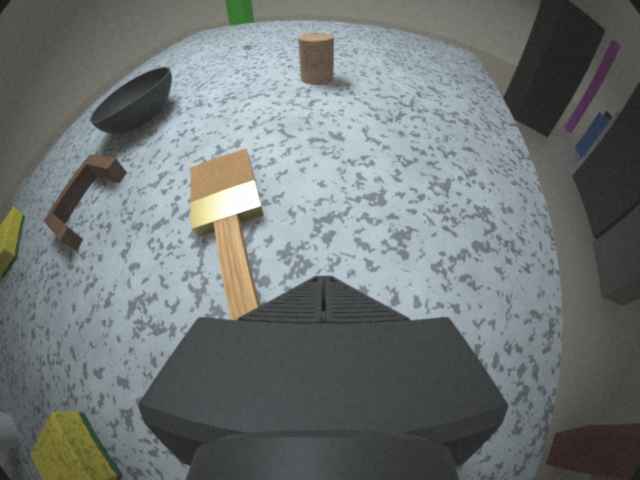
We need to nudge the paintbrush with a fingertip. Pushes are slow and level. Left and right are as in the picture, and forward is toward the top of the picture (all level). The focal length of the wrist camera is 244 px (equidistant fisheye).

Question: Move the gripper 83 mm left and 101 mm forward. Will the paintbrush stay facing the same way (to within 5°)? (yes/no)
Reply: no

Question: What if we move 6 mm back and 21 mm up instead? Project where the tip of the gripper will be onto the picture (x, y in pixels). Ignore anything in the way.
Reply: [323, 280]

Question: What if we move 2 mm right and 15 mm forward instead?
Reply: [326, 259]

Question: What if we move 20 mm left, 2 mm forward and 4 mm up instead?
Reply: [291, 276]

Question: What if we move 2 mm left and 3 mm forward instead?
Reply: [320, 277]

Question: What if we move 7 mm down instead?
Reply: [323, 284]
